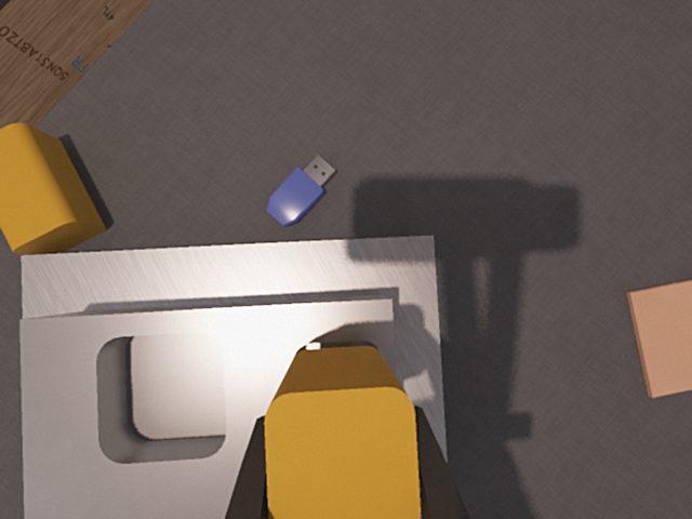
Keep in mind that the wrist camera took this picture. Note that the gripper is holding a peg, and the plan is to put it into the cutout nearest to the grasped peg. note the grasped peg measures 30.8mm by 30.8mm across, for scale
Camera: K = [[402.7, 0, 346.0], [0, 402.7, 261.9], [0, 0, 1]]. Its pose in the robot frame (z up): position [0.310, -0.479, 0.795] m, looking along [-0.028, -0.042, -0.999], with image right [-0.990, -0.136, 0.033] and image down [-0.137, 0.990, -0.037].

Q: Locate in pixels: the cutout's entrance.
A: x=338, y=386
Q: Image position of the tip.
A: x=339, y=394
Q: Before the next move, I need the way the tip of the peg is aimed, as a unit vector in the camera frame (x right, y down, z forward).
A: [-0.03, 0.04, 1.00]
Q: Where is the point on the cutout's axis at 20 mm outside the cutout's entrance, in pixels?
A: x=339, y=403
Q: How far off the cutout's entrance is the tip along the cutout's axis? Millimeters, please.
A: 18.7 mm
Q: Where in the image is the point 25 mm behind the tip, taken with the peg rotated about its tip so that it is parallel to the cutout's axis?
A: x=340, y=422
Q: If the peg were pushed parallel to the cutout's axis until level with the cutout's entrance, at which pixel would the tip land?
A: x=338, y=380
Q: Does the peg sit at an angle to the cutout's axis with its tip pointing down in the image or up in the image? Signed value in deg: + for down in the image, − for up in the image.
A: 0
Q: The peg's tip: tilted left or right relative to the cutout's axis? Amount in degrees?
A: 0°
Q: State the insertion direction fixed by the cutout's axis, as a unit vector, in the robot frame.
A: [0.00, 0.00, -1.00]
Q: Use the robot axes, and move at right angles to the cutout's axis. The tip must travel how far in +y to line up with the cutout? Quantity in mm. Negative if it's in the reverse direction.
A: 2.3
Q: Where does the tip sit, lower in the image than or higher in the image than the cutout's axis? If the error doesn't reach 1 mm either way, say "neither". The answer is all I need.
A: Higher
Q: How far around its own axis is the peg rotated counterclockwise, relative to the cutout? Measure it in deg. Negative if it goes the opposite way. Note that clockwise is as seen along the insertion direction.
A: 0
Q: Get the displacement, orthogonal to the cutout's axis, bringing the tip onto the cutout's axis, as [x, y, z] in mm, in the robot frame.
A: [-0.4, 2.3, 0.0]
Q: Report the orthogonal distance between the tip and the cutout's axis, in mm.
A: 2.4
